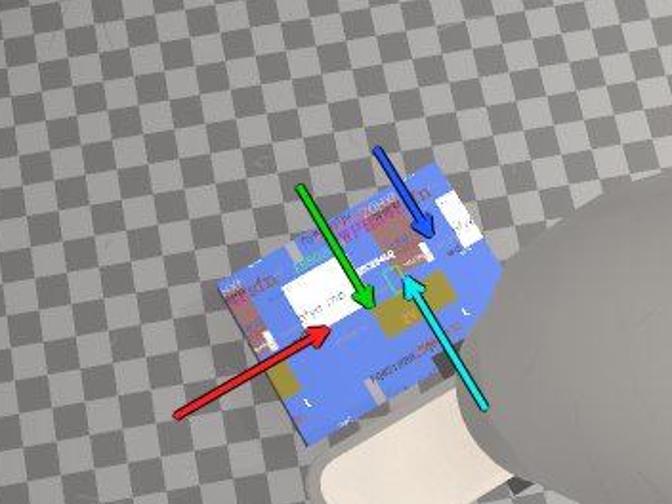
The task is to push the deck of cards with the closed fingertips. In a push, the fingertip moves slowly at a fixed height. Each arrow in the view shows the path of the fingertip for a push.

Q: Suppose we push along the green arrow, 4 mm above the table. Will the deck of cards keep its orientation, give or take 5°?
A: Yes.

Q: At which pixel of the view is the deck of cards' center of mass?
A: (371, 303)
